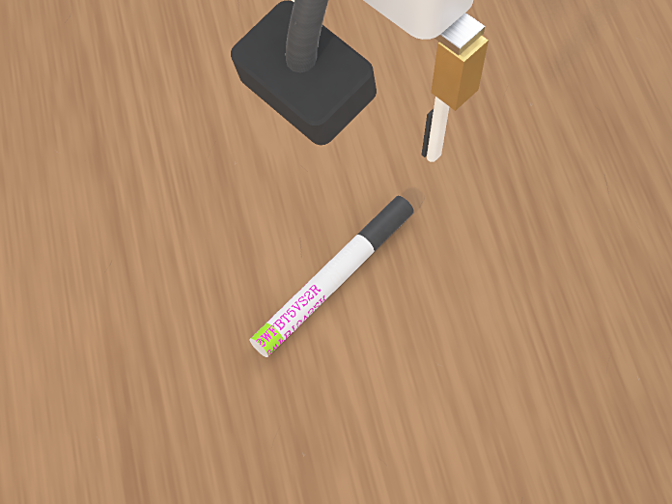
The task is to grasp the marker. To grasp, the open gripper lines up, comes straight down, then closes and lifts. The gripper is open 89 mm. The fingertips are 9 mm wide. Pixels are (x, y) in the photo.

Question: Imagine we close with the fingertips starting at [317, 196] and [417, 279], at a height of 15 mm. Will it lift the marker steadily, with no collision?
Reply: No
